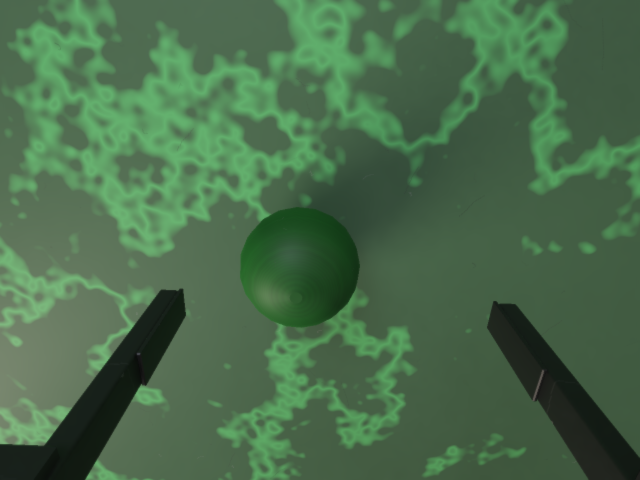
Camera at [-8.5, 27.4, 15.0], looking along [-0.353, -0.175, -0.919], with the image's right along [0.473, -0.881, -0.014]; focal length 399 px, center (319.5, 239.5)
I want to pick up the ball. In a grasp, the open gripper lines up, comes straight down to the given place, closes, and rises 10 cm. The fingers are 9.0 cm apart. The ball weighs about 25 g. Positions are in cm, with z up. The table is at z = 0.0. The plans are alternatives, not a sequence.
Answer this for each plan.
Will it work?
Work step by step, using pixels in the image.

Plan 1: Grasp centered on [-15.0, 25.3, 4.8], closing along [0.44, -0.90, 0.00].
Open fingertips: [135, 305] and [434, 317]
Their height above the table: 4.8 cm
Way in: clear.
Between the pads: nothing. They close 0.6 cm short of it.
Answer: No.

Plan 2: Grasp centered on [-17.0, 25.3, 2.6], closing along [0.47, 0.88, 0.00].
Open fingertips: [188, 221] and [334, 394]
Their height above the table: 2.6 cm
Way in: clear.
The fingers overlap it by 1.0 cm from their tips.
They only catch its edge, so the first finger pushes it aside.
Answer: No.

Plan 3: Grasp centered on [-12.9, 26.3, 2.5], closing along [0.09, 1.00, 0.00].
Open fingertips: [168, 135] and [400, 278]
Their height above the table: 2.5 cm
Way in: clear.
The fingers overlap it by 1.3 cm from their tips.
They only catch its edge, so the first finger pushes it aside.
Answer: No.
